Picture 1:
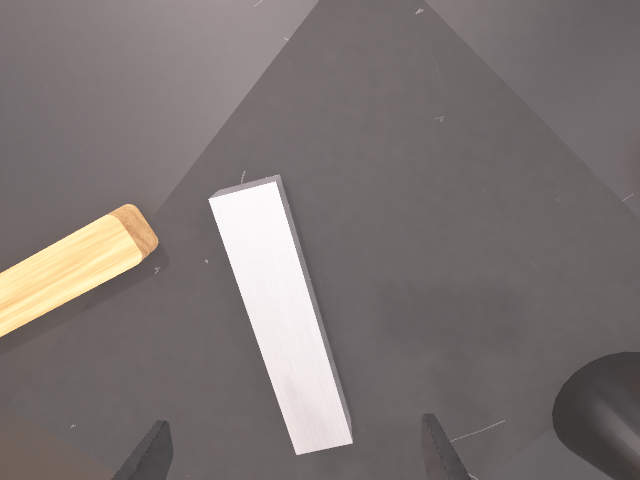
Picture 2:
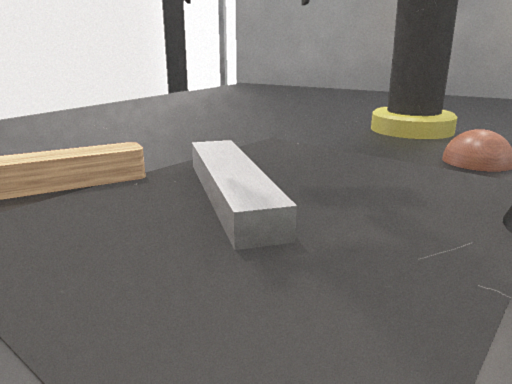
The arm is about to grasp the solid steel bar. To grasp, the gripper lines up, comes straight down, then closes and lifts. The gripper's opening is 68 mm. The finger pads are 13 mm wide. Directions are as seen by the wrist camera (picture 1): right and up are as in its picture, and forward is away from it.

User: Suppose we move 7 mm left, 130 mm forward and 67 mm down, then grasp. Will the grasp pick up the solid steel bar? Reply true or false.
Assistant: false

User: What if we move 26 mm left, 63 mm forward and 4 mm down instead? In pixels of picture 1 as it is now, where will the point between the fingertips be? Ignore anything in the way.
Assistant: (239, 378)

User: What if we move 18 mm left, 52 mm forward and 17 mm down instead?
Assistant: (255, 420)

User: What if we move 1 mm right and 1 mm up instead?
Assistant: (300, 429)

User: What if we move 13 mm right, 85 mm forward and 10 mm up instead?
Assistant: (333, 331)
